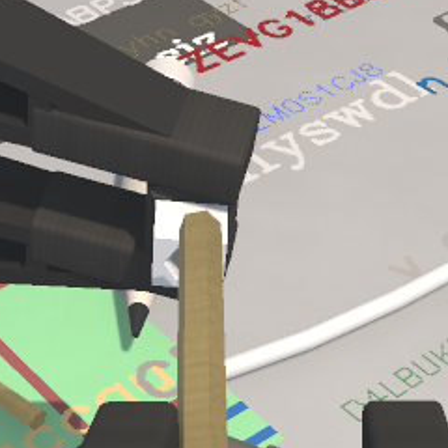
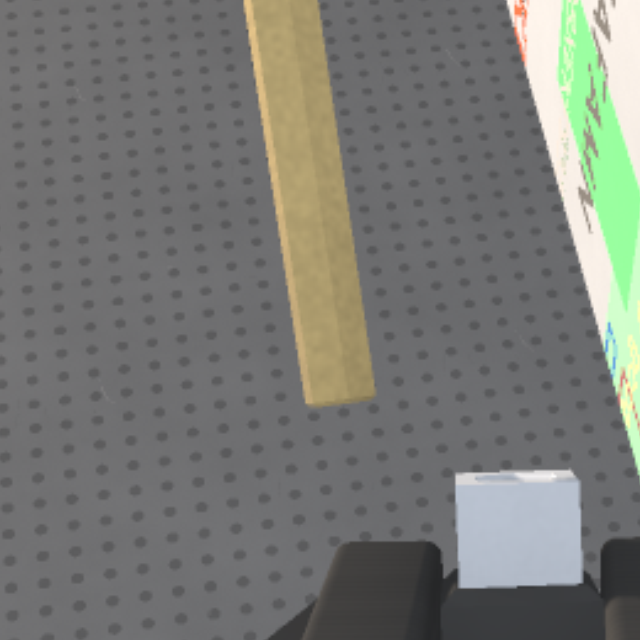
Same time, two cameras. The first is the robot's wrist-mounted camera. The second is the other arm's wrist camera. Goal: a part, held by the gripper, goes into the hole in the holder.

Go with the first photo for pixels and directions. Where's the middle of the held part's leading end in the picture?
(200, 225)
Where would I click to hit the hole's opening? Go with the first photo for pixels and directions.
(188, 264)
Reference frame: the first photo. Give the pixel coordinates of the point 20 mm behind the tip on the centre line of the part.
(200, 327)
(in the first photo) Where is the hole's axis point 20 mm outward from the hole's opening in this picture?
(184, 370)
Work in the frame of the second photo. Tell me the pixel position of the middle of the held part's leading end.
(341, 404)
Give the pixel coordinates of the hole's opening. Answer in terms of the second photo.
(515, 477)
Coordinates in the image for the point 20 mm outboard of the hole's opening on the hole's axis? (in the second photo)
(505, 217)
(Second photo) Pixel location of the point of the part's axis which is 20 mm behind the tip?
(301, 142)
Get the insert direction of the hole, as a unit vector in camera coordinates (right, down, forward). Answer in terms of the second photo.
[0.03, 0.99, 0.16]
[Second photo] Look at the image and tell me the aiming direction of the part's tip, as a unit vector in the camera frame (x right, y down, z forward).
[0.13, 0.98, 0.15]
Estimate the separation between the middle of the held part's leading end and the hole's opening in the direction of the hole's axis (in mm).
6
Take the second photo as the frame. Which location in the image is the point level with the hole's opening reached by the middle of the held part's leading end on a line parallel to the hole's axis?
(345, 482)
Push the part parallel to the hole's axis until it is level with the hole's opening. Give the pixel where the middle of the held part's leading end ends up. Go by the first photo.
(201, 194)
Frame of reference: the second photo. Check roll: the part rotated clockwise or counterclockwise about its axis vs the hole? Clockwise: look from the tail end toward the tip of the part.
counterclockwise
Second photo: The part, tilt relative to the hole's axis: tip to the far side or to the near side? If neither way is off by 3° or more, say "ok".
ok
